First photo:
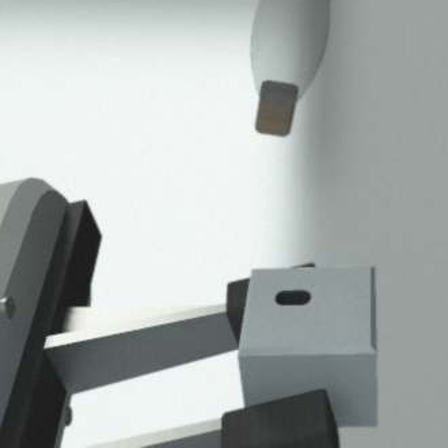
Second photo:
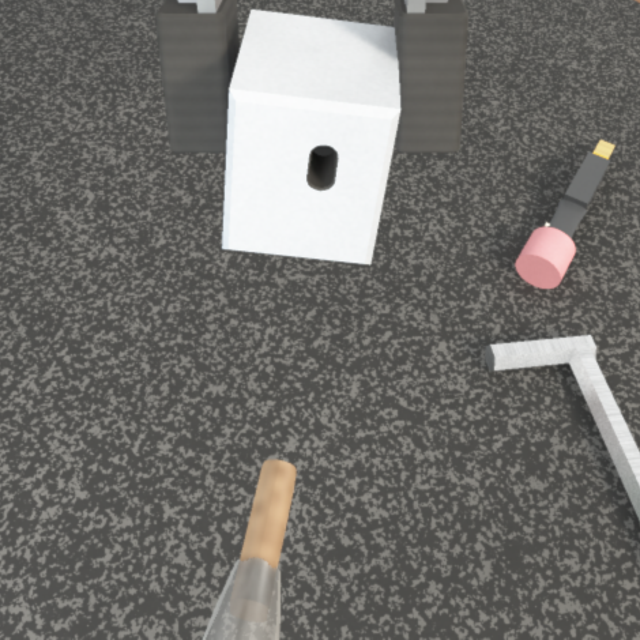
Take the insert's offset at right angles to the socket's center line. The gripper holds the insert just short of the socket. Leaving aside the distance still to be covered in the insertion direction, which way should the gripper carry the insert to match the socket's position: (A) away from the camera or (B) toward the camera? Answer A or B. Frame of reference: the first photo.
A
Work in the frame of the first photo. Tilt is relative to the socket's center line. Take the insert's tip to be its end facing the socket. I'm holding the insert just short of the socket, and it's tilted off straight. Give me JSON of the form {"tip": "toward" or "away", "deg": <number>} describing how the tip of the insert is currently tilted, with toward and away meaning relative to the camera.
{"tip": "away", "deg": 9}
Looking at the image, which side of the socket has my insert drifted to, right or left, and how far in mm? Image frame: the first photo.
Left, 1.2 mm
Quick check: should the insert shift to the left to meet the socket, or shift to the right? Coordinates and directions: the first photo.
It should shift to the right.
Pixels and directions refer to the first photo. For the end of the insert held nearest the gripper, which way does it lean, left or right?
right
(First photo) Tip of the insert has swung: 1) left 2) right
1
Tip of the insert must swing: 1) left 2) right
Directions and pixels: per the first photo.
2
